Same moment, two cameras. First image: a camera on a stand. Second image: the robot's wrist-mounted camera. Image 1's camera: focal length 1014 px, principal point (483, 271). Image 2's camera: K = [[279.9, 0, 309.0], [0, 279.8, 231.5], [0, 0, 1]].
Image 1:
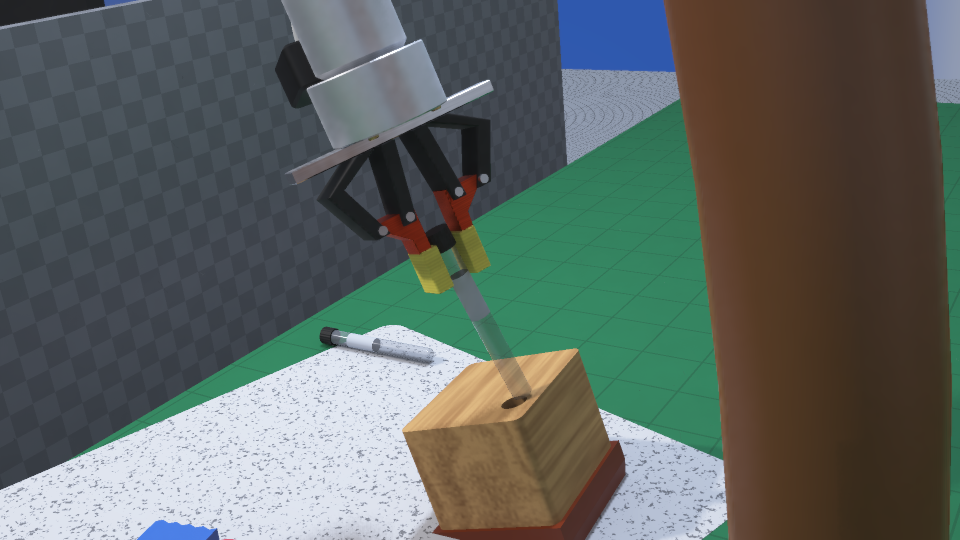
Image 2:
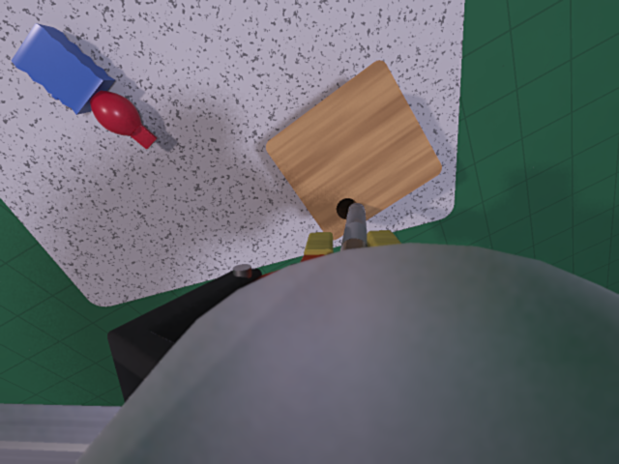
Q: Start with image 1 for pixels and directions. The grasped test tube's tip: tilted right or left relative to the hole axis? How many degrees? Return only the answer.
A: Right, 8°
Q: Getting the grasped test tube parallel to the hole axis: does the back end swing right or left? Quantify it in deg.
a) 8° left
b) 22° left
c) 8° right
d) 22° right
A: c
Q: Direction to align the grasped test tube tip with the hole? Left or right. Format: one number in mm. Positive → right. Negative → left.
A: -5.6
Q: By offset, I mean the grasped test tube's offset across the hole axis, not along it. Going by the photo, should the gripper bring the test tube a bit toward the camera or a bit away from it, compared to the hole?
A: A bit toward the camera, 1.4 mm.
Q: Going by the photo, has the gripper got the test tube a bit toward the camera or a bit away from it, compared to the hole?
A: A bit away from the camera, 1.4 mm.
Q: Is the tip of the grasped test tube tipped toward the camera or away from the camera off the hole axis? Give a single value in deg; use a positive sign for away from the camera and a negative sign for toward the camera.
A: 4
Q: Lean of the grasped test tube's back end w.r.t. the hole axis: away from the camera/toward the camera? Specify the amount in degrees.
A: Toward, 4°
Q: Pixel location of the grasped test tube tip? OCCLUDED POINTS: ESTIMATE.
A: (522, 394)
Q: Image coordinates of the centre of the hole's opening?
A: (514, 402)
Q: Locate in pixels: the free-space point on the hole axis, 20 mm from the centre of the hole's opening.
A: (501, 366)
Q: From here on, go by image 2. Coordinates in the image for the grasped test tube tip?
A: (356, 210)
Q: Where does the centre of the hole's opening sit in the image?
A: (347, 208)
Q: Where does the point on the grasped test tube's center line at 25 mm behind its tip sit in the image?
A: (356, 220)
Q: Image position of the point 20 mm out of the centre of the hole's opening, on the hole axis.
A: (351, 216)
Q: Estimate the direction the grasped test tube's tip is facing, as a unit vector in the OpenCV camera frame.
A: [0.17, -0.28, 0.94]
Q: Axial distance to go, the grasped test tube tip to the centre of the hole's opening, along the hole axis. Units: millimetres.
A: 1.9 mm
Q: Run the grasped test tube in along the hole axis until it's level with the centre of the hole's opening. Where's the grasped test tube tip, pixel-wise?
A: (356, 210)
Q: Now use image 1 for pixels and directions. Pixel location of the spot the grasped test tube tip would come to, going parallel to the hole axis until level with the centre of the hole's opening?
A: (524, 397)
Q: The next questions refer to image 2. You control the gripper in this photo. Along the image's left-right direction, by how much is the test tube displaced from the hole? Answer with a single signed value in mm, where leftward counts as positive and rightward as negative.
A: -5.7 mm
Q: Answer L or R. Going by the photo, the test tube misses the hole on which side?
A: R
